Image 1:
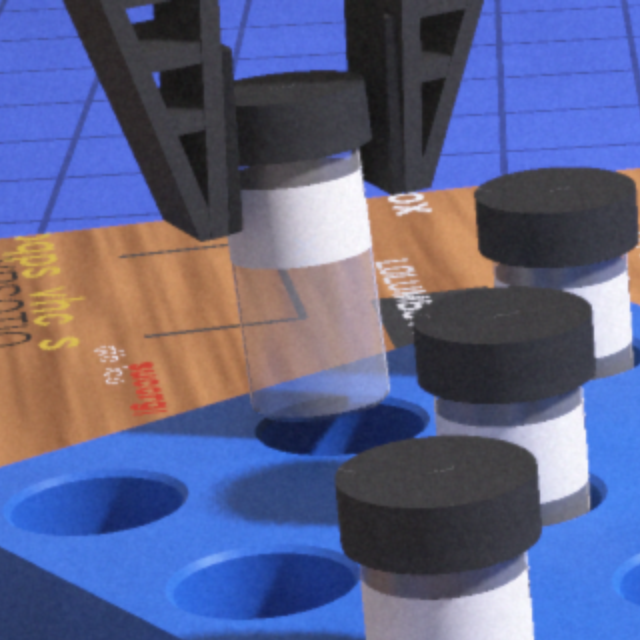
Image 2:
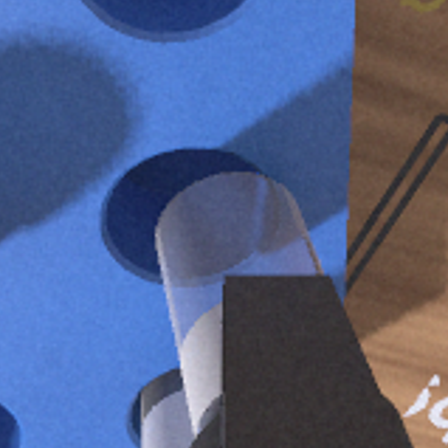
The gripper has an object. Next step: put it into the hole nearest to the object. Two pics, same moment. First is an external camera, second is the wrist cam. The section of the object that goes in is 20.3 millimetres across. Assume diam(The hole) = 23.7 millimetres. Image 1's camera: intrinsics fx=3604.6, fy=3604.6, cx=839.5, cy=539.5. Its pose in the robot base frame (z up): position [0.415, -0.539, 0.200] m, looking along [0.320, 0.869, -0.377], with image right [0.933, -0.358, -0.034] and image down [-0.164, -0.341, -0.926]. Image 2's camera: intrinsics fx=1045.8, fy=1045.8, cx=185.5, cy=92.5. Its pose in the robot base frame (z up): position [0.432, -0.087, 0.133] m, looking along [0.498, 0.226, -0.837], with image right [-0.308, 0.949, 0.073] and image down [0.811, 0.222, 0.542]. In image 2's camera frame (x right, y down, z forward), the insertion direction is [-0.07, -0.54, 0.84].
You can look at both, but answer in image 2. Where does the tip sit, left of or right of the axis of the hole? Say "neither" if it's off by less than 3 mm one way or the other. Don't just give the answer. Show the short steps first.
Tip at (227, 226), hole at (190, 220)
Gap along the axis ≈ 2.1 mm
Pushed straight in, it lands at (225, 216)
Its miss has a component of 35.2 px right
Scale that way ≈ 7.13 px/mm
Offset = 35.2 / 7.13 = 4.9 mm
Final answer: right
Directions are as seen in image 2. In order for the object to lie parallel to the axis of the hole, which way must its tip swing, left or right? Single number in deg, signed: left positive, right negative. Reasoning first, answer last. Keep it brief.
Tip at (227, 226)
10 mm back along its center line: (241, 275)
If it were straight, that would be at (235, 276)
The difference has a component of 6.5 px right
At about 7.65 px/mm, that's 6.5 / 7.65 = 0.8 mm
Its rear end leans asin(0.8 / 10) = 5° that way, so its tip points left
Final answer: -5
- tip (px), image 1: (322, 403)
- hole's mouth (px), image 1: (342, 424)
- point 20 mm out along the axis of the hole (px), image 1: (330, 294)
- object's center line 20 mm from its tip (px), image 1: (304, 271)
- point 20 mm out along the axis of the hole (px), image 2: (202, 323)
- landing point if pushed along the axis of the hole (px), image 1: (323, 417)
